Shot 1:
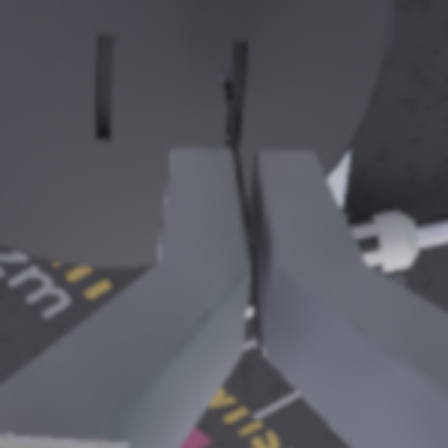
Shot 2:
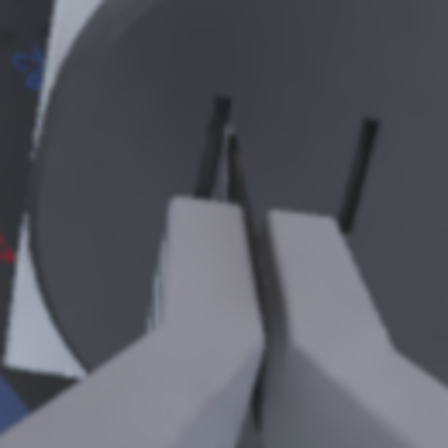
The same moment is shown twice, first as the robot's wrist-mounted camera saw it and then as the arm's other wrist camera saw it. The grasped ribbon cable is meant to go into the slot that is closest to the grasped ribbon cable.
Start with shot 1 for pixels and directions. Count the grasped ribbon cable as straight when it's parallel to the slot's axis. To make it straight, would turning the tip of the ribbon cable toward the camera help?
No

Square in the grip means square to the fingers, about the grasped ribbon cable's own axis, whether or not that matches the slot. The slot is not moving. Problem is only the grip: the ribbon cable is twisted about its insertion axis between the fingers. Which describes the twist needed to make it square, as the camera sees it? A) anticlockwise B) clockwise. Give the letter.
B

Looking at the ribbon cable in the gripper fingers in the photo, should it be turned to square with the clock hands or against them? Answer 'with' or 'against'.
with

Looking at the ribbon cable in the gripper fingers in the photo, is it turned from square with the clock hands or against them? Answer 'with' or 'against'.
against

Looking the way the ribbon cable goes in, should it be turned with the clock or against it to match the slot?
With it

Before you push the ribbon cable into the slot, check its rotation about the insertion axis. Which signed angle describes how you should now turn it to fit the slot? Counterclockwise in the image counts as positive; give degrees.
-9°

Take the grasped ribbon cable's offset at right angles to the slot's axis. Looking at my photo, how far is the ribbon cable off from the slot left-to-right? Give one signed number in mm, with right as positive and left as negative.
-1.8 mm

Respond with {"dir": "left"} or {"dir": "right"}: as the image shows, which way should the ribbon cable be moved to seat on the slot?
{"dir": "right"}

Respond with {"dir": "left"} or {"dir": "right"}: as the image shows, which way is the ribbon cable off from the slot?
{"dir": "left"}
